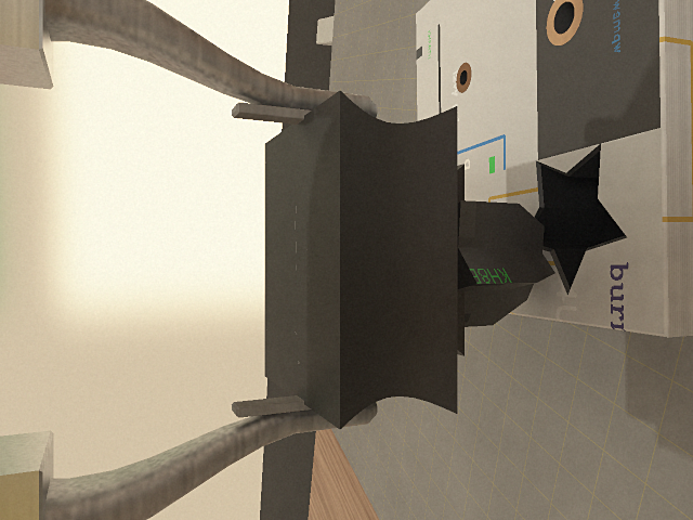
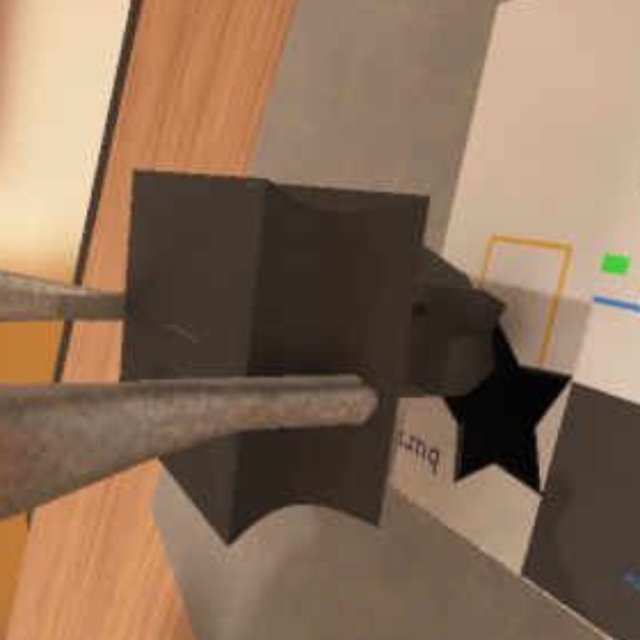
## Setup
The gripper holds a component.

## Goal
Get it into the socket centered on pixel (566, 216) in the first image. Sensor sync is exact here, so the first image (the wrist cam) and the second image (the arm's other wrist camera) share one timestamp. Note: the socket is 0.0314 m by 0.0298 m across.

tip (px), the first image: (527, 259)
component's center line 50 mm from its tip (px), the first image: (343, 259)
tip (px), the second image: (470, 327)
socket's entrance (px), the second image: (494, 409)
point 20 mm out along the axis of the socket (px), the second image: (406, 404)
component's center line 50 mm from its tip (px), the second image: (234, 324)
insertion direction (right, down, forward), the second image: [0.91, 0.08, 0.41]
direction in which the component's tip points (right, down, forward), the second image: [0.91, 0.00, 0.40]
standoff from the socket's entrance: 1 mm
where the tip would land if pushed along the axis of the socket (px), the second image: (473, 327)
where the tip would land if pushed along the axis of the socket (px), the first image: (530, 259)
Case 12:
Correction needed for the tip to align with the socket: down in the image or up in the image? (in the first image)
up
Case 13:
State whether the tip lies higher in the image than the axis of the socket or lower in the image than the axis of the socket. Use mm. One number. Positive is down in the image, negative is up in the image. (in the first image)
10
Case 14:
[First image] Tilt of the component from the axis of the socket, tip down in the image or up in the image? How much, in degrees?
down, 1 degree
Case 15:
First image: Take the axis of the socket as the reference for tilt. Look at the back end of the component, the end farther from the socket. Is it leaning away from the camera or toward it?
Toward it
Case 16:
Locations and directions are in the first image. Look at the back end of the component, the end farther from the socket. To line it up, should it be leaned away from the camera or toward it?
Away
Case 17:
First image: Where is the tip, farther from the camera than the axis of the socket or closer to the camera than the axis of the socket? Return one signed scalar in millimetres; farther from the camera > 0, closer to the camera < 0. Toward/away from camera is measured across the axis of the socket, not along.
13
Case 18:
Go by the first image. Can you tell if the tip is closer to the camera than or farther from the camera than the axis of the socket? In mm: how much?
farther, 13 mm
